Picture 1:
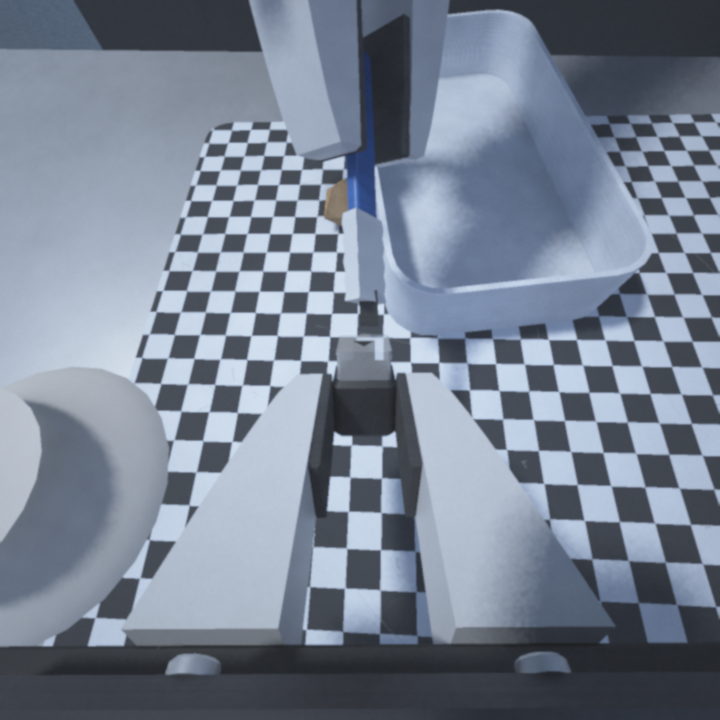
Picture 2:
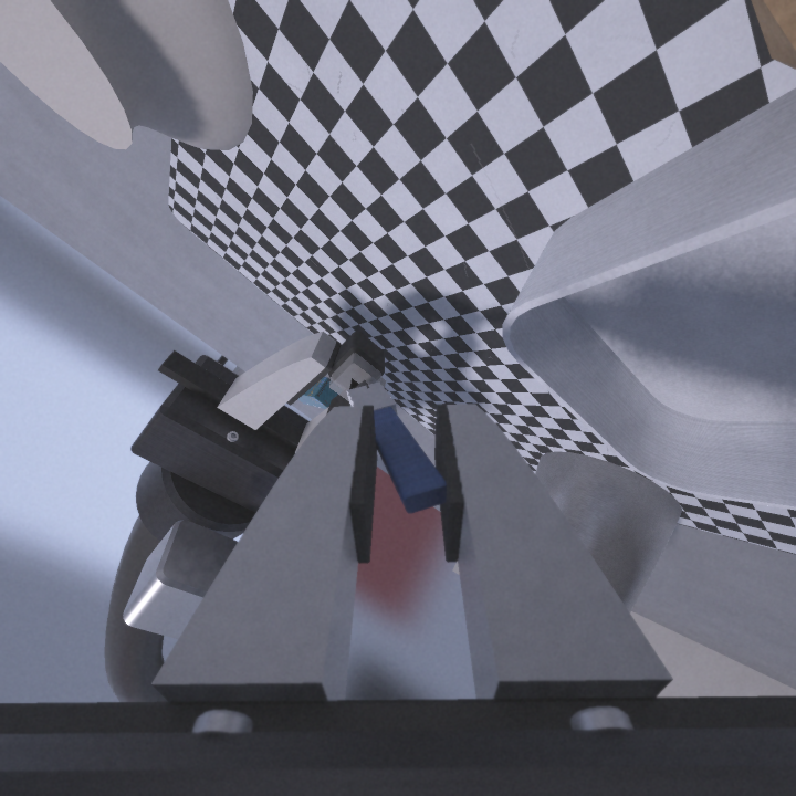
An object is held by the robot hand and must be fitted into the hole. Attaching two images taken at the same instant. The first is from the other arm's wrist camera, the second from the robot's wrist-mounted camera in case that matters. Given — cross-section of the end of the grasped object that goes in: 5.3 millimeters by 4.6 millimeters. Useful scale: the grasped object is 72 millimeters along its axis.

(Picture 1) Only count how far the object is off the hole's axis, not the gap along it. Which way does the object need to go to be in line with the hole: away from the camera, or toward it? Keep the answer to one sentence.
It needs to go toward the camera.
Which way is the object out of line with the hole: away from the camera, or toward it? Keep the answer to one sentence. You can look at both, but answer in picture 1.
It is out of line away from the camera.
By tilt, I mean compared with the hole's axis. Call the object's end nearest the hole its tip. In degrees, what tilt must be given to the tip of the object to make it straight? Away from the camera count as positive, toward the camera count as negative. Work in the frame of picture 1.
+21°
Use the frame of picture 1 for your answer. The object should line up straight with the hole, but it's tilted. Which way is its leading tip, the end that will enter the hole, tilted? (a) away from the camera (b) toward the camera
b
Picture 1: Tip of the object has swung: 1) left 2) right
2
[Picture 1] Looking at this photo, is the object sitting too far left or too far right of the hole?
It's sitting too far right.
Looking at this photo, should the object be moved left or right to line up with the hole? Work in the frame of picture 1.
It should be moved left.
